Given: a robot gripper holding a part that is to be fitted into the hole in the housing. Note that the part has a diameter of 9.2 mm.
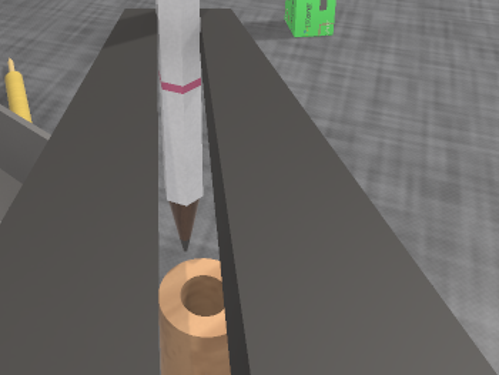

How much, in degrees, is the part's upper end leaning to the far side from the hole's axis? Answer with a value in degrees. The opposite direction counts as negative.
-3
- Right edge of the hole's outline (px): (228, 295)

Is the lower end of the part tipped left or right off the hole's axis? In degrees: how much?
1° right

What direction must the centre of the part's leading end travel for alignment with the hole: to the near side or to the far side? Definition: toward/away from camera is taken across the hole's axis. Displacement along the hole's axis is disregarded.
Near side

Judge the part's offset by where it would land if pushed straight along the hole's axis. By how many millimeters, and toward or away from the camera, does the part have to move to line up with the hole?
9.6 mm toward the camera.
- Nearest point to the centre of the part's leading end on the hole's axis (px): (204, 285)
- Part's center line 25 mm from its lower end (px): (182, 168)
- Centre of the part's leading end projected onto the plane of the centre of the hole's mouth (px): (185, 260)
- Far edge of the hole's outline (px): (204, 275)
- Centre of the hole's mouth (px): (204, 295)
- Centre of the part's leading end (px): (185, 250)
